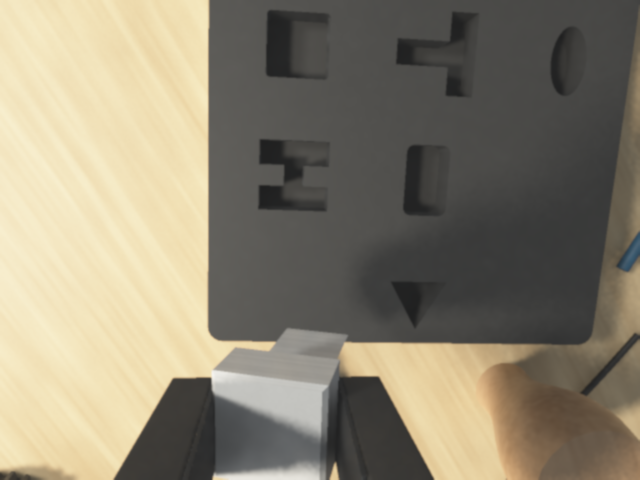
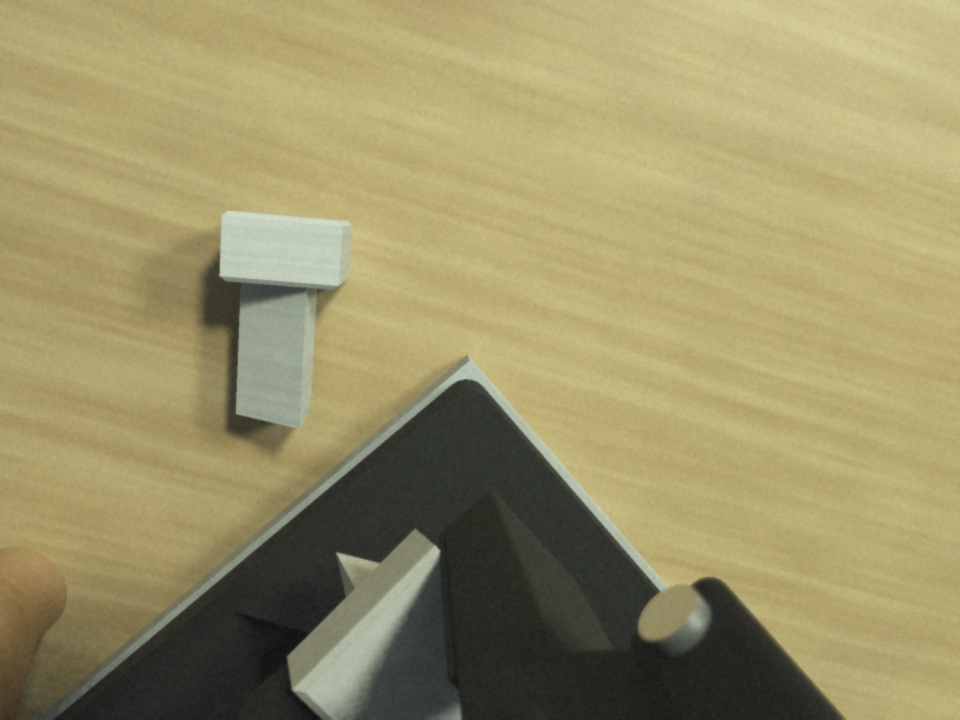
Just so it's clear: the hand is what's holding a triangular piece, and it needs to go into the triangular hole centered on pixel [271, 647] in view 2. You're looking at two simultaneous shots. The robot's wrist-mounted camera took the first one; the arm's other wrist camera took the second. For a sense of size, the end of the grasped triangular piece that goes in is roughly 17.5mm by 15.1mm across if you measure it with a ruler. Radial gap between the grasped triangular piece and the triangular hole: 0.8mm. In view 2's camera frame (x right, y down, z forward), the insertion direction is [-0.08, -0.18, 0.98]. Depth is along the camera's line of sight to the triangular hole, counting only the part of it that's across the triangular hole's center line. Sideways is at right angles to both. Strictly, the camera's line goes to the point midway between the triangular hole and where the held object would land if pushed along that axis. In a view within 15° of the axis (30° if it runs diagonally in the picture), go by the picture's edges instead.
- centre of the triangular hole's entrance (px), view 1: [417, 297]
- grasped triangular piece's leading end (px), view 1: [316, 348]
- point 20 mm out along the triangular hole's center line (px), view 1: [434, 316]
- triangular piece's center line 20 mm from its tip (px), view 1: [298, 380]
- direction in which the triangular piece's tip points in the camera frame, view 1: [0.22, -0.17, 0.96]
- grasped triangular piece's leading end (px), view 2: [374, 592]
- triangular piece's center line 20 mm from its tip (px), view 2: [395, 625]
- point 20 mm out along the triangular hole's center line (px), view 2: [253, 701]
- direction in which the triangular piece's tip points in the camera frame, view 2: [-0.29, 0.03, 0.96]
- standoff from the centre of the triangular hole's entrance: 33 mm
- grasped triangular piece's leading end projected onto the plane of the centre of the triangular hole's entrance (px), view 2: [383, 522]
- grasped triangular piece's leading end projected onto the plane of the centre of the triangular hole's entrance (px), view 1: [310, 311]
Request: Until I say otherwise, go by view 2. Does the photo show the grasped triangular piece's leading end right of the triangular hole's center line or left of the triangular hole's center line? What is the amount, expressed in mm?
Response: 17 mm right
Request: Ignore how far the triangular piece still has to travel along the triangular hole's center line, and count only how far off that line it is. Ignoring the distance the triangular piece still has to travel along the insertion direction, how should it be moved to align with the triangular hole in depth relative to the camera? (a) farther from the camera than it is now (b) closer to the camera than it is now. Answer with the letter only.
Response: a
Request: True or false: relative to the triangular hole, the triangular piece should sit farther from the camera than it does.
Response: True
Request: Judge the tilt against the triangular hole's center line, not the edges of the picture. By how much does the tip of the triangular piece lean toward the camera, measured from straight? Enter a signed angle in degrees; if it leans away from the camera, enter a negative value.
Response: -14°
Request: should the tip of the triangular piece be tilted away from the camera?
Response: no
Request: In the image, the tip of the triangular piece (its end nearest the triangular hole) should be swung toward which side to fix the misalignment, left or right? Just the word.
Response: right
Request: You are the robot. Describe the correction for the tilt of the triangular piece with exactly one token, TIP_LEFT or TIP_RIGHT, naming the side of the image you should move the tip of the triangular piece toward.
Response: TIP_RIGHT
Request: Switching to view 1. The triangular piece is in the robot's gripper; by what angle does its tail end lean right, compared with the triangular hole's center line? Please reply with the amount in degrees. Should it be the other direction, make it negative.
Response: -15
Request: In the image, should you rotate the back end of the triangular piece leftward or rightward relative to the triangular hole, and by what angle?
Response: Rightward, 15°
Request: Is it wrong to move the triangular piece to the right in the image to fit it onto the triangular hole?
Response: No
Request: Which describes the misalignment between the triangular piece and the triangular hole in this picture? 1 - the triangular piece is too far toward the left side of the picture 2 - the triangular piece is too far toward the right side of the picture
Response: 1
